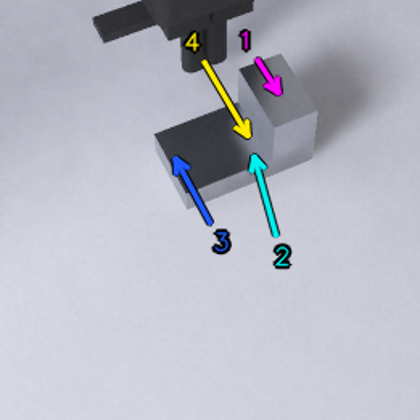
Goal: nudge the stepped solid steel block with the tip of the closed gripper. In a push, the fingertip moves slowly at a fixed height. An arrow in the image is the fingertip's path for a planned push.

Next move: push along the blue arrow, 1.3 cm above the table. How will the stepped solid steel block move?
It slides, and turns clockwise by about 30° (seen from above).
